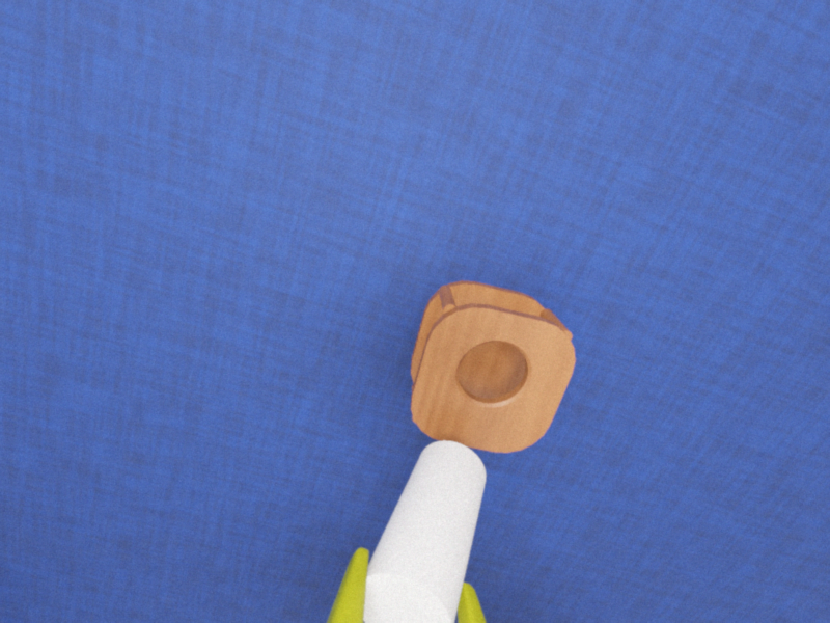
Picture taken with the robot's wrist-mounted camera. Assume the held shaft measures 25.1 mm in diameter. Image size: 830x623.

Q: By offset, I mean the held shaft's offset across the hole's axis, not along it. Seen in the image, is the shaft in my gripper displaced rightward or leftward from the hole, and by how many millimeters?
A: Leftward, 22.9 mm

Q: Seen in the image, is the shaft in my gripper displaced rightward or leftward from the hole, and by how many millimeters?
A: Leftward, 22.9 mm

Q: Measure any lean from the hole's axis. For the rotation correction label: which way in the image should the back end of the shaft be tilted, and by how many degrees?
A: Right, 17°

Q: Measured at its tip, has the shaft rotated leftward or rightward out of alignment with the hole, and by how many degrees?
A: Rightward, 17°

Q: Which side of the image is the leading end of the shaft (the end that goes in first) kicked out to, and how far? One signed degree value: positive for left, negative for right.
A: -17°

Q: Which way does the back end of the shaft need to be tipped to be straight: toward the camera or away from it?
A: The back end needs to be tipped away from the camera.

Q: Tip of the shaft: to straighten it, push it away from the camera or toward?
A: Toward

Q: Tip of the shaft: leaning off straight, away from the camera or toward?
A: Away

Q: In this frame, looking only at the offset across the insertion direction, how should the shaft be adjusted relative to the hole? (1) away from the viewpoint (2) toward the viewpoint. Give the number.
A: 2
